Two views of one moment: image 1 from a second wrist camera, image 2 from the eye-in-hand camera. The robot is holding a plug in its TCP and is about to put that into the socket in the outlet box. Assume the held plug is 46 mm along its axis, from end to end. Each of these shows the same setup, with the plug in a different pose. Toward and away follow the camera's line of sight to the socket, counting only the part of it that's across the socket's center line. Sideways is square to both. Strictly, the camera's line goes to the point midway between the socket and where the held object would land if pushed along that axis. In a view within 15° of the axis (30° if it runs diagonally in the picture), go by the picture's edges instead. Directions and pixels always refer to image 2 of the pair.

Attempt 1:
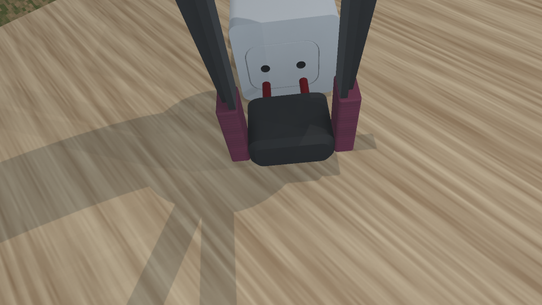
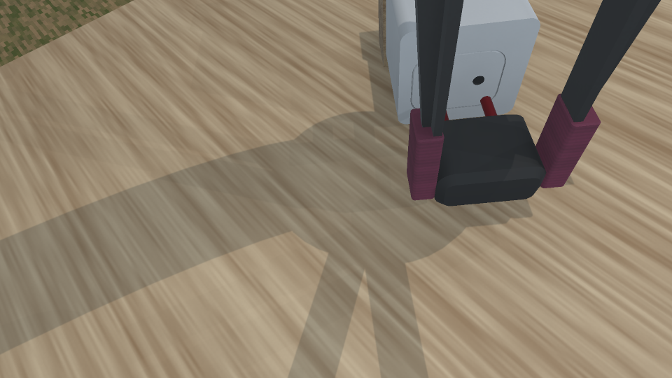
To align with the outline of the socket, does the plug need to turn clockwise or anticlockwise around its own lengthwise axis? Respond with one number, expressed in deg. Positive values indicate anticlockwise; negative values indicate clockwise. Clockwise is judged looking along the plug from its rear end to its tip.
0
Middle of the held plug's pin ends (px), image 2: (462, 101)

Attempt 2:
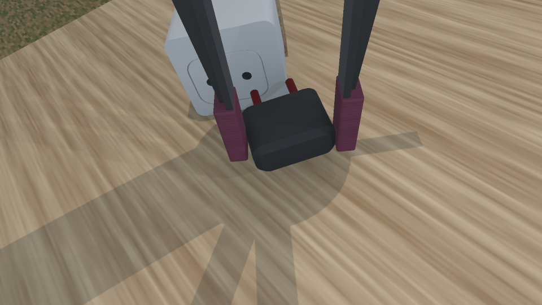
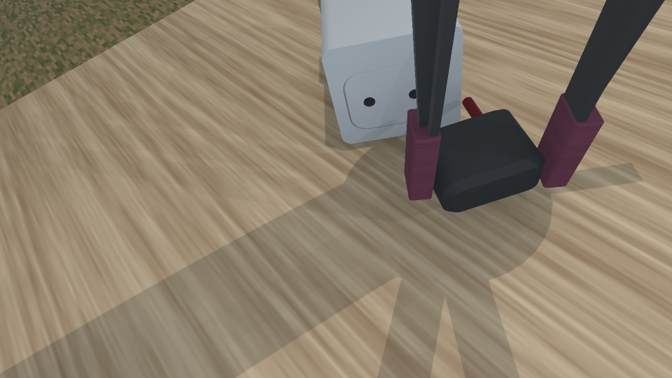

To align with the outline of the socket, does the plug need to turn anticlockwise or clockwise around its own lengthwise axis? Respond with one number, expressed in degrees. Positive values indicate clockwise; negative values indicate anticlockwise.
0
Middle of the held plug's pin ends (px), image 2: (444, 107)

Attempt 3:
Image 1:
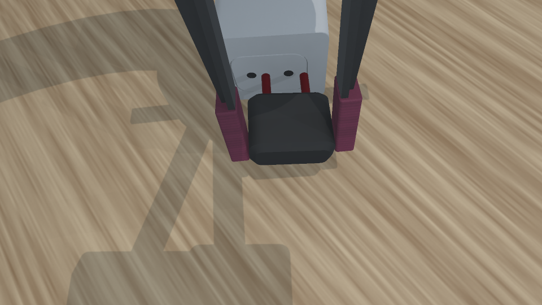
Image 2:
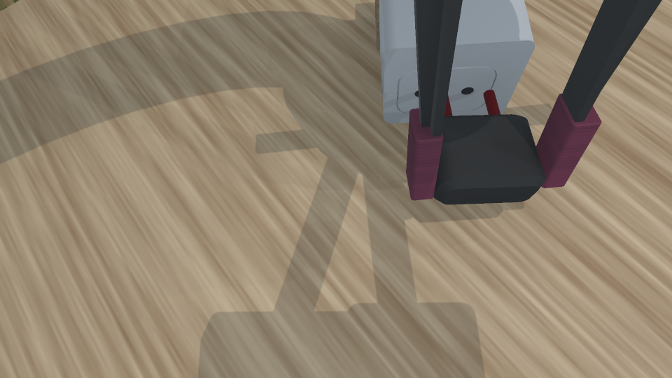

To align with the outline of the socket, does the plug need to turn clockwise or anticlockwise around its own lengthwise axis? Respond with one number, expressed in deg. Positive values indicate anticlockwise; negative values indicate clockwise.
+7
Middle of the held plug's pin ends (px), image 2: (465, 92)

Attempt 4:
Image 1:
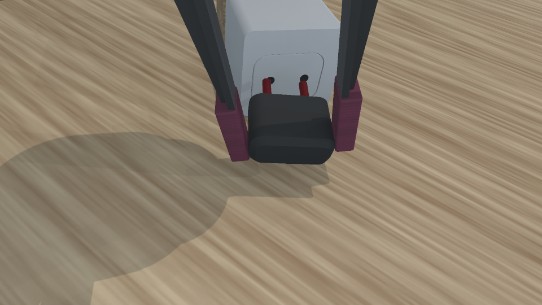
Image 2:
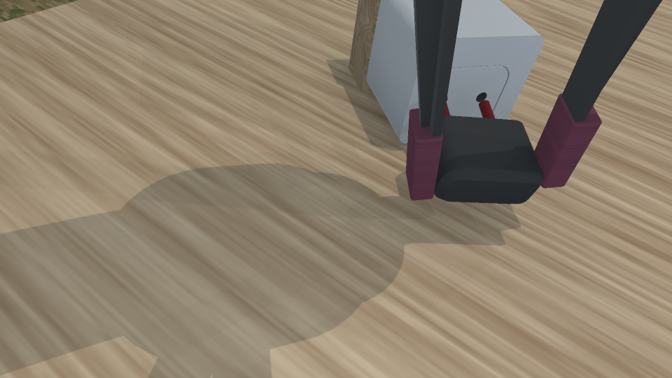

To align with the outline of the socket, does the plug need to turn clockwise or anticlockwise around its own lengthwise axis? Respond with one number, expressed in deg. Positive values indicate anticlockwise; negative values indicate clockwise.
0
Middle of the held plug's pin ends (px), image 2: (462, 101)
